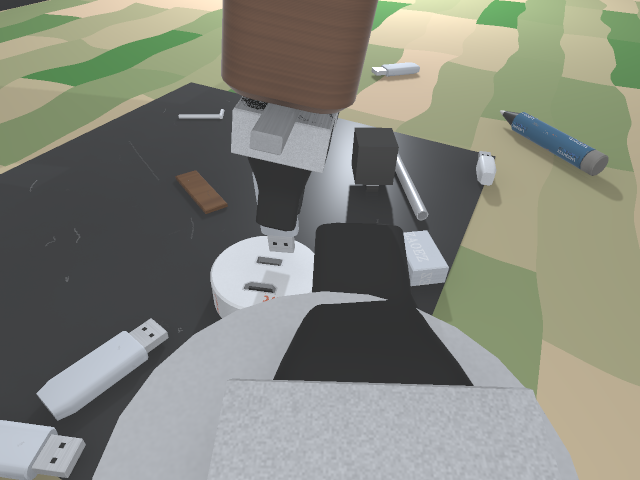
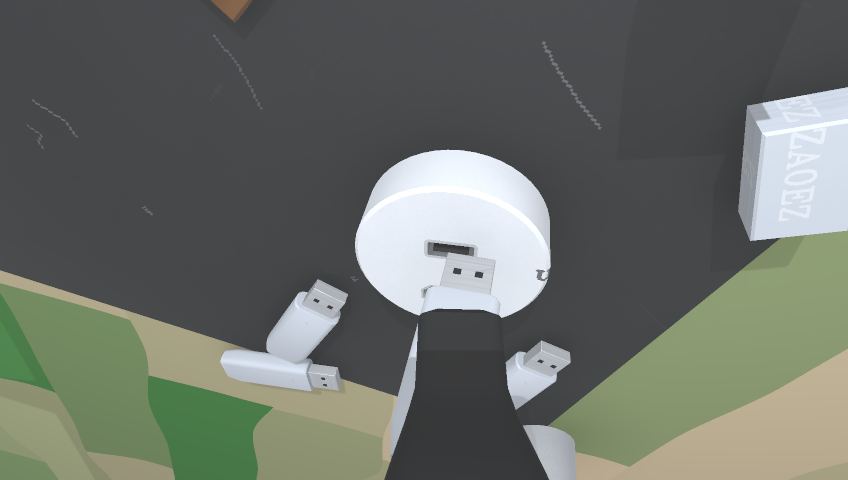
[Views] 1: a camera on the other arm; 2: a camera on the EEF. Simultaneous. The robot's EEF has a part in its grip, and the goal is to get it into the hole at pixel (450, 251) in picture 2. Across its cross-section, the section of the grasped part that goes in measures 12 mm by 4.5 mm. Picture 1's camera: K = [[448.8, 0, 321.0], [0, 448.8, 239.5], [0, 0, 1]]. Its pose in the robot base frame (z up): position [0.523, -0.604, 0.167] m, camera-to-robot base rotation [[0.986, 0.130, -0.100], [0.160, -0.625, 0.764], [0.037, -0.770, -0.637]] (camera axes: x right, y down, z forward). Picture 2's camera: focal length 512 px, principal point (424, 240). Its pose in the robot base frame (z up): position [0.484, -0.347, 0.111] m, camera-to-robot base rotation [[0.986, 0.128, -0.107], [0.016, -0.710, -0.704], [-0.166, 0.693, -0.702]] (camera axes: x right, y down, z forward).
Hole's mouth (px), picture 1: (269, 261)
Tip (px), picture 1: (282, 249)
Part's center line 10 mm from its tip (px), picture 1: (280, 234)
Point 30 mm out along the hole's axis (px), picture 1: (267, 212)
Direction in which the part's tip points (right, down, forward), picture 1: [0.03, 0.74, 0.67]
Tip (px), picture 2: (471, 261)
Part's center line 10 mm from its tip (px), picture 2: (464, 292)
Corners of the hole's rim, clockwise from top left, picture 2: (427, 241), (474, 247), (473, 260), (427, 254)
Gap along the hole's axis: 5.9 mm
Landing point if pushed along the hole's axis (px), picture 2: (473, 244)
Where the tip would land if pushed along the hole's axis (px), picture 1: (282, 258)
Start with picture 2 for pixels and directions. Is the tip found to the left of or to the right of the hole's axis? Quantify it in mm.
Right, 5.7 mm
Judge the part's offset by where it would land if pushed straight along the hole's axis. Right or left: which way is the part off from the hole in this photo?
It's off to the right.
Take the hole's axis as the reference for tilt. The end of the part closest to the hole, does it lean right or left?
It leans right.
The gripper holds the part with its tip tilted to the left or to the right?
The tip is tilted to the right.
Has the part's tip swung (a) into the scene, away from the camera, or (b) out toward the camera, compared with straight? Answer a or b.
b
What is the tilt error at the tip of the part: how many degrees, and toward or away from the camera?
3.3° toward the camera
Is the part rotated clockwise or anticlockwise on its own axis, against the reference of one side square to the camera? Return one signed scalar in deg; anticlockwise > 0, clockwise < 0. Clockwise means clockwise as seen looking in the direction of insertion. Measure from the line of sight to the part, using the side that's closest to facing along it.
4.4
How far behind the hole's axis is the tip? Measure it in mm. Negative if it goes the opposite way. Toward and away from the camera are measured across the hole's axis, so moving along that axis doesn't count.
-3.6
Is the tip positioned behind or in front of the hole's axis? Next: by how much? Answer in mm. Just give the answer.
In front, 3.6 mm
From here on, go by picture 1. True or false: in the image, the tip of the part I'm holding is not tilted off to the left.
True
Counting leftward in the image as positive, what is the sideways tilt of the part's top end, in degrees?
3.8°
